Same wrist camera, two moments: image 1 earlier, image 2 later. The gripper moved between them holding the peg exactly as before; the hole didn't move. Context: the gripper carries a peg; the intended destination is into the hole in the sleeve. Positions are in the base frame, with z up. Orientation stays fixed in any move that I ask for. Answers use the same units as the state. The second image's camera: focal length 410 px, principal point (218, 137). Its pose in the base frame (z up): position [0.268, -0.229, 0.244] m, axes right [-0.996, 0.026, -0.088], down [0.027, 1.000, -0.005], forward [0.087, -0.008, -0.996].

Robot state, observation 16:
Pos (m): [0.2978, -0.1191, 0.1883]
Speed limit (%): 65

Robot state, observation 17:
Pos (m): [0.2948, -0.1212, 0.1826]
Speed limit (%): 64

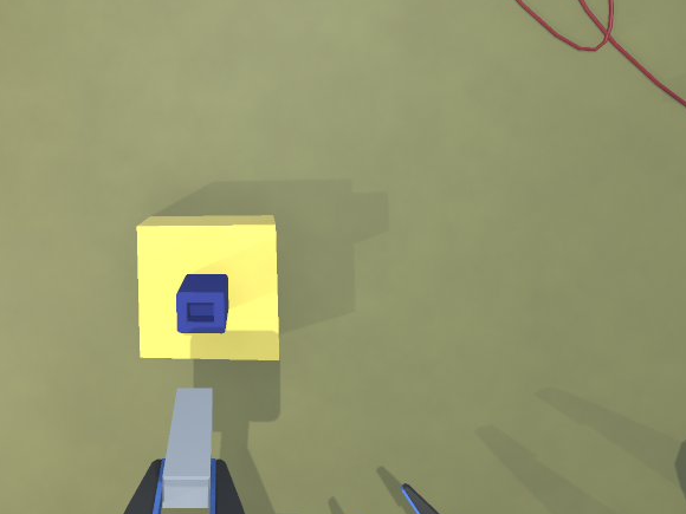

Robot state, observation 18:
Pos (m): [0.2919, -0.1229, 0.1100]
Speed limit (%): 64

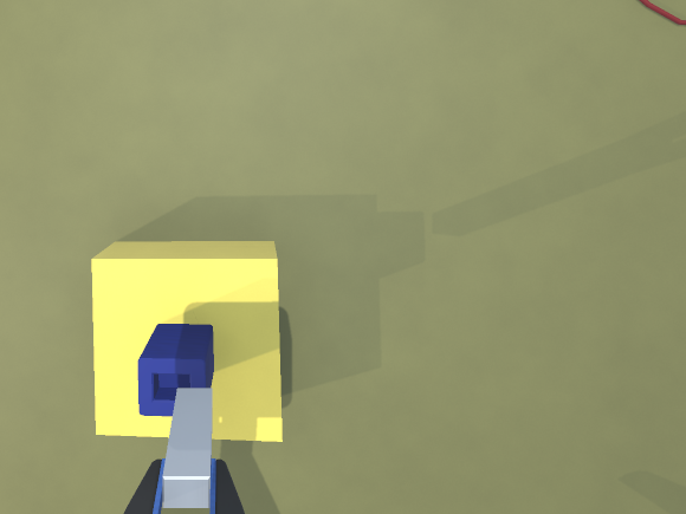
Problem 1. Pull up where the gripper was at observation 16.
[0.2978, -0.1191, 0.1883]
